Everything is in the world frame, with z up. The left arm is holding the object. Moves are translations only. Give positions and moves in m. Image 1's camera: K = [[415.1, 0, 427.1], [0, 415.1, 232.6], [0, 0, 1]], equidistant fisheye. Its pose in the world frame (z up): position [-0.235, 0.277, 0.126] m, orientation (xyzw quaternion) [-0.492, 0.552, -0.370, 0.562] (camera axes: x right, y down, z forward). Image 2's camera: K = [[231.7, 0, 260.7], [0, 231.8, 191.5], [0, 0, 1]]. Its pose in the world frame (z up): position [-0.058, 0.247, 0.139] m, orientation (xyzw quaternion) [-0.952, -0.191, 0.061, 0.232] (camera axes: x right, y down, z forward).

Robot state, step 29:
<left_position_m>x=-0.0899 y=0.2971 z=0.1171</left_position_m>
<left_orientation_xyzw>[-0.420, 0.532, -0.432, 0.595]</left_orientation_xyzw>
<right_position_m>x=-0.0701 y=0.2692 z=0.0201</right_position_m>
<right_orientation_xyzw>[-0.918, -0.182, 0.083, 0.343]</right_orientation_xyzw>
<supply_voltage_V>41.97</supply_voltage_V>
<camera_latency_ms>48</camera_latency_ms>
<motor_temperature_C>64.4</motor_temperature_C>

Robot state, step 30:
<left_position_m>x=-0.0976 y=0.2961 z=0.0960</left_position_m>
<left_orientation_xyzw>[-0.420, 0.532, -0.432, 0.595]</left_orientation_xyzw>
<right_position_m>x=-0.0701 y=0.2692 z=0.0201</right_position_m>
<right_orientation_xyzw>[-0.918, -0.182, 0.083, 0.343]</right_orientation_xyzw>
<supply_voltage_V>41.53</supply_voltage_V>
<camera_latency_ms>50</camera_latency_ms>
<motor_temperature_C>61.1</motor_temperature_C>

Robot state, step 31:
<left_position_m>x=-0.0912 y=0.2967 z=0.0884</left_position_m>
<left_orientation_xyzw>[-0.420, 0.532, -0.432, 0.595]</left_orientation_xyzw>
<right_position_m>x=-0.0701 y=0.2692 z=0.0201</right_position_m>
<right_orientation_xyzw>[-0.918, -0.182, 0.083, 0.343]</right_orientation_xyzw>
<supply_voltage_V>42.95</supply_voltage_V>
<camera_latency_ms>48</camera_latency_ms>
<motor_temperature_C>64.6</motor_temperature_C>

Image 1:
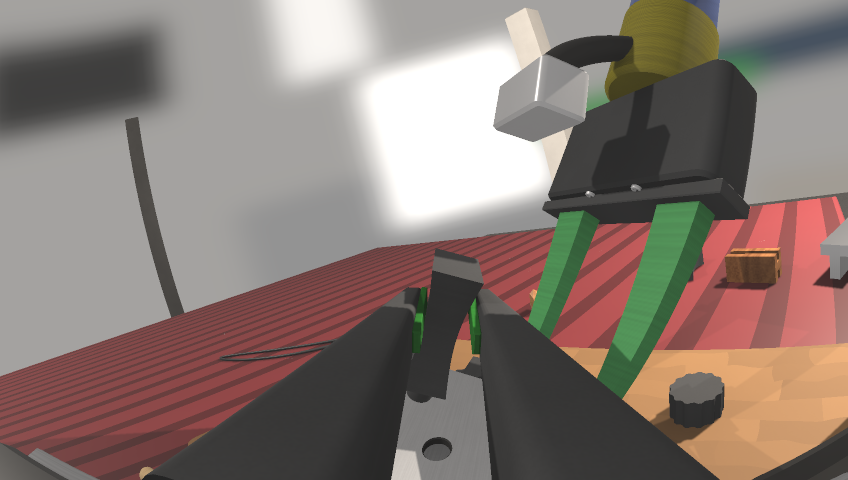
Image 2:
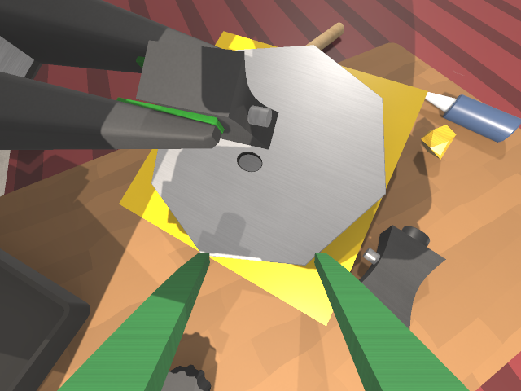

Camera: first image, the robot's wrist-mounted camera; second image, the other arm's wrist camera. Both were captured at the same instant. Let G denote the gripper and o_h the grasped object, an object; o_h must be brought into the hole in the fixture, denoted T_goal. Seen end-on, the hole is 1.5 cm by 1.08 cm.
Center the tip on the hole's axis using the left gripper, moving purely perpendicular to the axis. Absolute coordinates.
x=-0.0937 y=0.2893 z=0.0862
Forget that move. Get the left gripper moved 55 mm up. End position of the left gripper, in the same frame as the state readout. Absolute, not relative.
x=-0.0912 y=0.2967 z=0.1434
